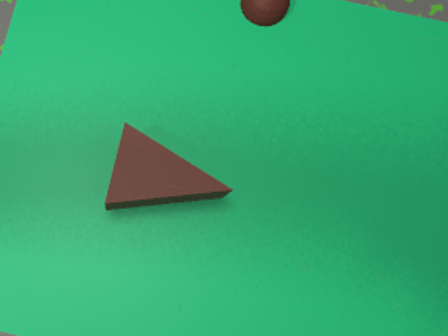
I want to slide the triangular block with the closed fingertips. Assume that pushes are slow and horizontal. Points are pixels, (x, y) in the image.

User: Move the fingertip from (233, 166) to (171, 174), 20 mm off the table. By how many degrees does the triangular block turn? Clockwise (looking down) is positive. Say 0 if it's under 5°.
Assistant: 35
